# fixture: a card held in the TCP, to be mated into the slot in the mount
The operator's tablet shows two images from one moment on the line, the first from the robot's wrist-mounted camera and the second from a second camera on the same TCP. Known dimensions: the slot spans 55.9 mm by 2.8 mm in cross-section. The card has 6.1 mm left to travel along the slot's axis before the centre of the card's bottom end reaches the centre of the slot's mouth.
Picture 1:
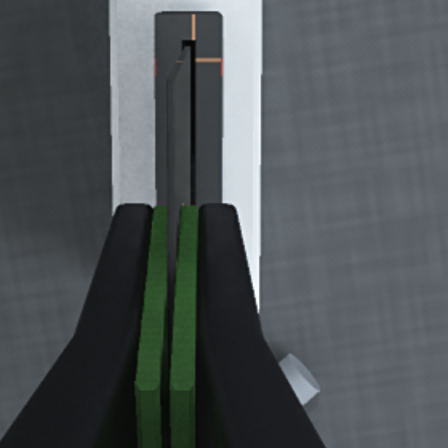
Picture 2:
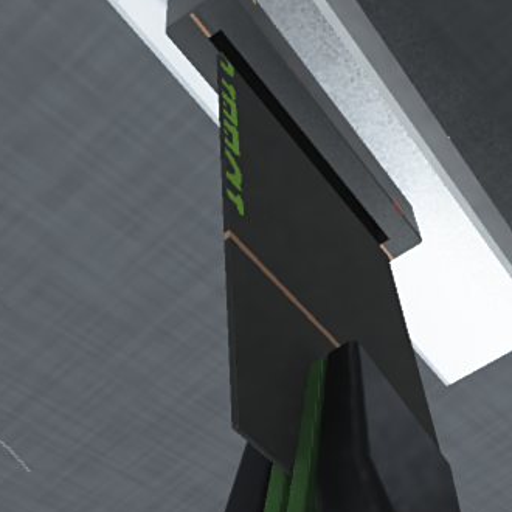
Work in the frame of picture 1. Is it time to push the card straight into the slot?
Yes. It's lined up and straight, so slide it straight in.
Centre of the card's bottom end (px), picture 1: (188, 184)
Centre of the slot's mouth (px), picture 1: (189, 179)
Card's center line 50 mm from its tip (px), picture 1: (181, 248)
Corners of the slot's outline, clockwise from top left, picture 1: (181, 39), (195, 39), (196, 312), (182, 312)
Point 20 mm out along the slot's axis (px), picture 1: (186, 198)
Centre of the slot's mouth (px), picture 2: (307, 148)
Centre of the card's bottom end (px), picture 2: (310, 164)
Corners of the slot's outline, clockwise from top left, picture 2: (207, 38), (220, 29), (390, 239), (378, 246)
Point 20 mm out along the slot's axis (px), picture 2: (317, 205)
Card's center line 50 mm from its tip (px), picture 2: (343, 343)
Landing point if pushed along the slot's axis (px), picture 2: (307, 148)
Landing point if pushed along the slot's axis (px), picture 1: (188, 179)
